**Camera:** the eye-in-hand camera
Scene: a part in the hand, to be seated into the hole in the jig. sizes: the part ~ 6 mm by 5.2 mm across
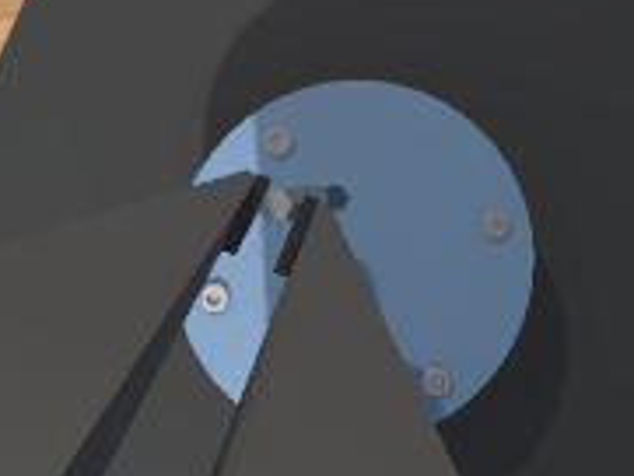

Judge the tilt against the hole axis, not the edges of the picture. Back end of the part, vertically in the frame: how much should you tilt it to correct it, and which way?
3°, down

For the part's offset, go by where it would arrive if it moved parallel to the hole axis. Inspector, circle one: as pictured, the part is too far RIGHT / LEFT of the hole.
Left

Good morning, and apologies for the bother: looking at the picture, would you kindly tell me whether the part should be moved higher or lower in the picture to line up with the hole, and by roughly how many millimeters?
Lower, by 2.0 mm

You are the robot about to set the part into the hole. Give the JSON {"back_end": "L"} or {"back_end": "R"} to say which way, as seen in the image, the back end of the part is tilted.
{"back_end": "L"}

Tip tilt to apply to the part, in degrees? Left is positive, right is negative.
+10°
